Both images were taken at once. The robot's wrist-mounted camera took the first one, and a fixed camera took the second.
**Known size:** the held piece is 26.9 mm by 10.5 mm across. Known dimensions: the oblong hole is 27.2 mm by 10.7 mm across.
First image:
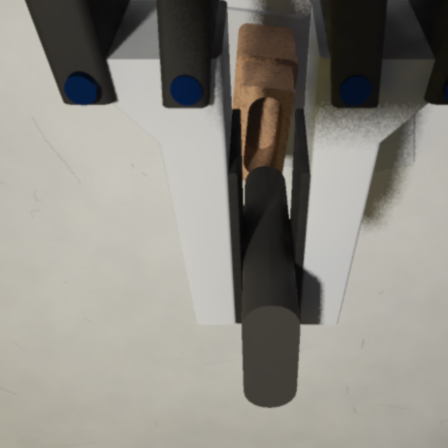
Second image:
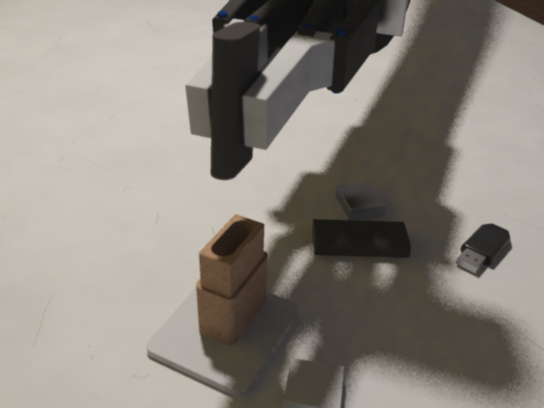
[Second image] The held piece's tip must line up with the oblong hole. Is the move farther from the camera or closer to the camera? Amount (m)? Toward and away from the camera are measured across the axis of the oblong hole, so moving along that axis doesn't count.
farther, 0.0009 m

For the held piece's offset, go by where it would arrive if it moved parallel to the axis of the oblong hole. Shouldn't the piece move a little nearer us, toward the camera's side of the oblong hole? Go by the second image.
No

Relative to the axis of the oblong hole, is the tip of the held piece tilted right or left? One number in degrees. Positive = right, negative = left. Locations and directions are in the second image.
-2

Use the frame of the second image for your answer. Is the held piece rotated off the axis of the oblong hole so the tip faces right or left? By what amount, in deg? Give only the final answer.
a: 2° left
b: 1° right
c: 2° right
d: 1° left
a

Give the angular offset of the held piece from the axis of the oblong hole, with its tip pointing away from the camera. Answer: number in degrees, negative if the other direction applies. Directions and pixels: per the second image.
-5

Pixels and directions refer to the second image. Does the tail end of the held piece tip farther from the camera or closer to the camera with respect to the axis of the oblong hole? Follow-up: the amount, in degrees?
farther, 5°

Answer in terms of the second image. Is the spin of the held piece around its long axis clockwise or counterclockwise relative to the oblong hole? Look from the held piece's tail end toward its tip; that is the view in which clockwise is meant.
counterclockwise

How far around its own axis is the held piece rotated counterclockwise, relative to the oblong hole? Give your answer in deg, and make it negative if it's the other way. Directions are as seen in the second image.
6
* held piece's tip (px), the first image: [265, 212]
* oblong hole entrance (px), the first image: [262, 138]
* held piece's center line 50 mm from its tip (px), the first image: [270, 346]
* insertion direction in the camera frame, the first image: [-0.01, -0.68, 0.73]
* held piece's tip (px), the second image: [232, 165]
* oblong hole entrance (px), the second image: [232, 237]
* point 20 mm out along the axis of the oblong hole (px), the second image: [232, 201]
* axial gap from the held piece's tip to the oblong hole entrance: 0.0385 m
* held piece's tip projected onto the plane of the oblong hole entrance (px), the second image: [232, 238]
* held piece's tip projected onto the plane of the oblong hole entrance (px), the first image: [263, 140]
